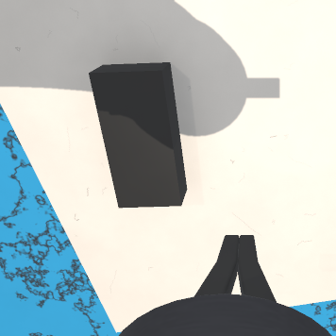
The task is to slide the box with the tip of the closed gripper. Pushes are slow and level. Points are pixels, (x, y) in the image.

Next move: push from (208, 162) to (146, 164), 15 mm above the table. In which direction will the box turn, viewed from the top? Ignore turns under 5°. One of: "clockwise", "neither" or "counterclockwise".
clockwise
